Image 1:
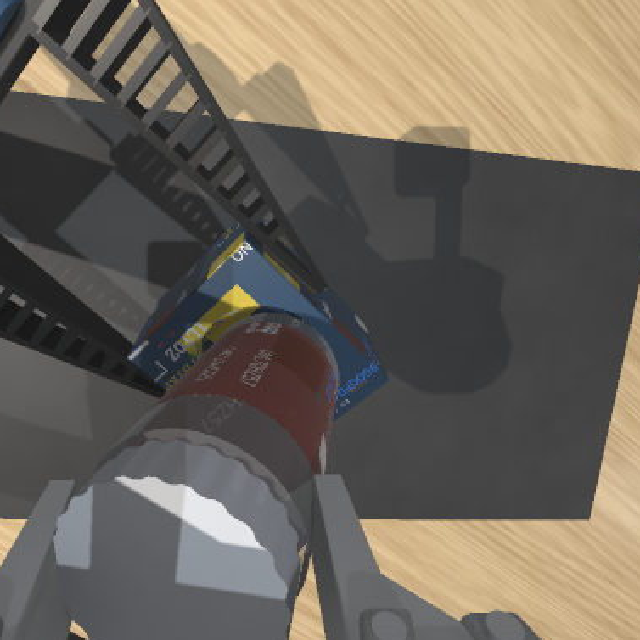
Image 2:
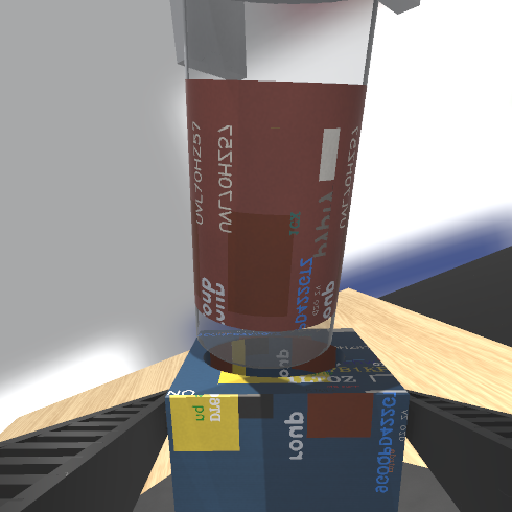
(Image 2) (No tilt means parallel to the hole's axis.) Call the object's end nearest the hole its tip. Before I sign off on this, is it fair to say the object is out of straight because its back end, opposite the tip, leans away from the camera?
No
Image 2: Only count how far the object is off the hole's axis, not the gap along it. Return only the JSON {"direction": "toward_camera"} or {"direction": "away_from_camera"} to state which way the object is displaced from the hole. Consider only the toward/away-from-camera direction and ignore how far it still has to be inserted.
{"direction": "away_from_camera"}
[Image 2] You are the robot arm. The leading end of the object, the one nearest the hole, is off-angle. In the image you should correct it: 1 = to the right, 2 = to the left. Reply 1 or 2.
1
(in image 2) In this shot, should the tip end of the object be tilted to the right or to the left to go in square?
It should be tilted to the right.
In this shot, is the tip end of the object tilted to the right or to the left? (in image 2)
It's tilted to the left.
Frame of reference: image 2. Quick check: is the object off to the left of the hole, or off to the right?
It's off to the left.
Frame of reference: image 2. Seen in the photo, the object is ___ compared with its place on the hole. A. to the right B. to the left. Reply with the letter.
B
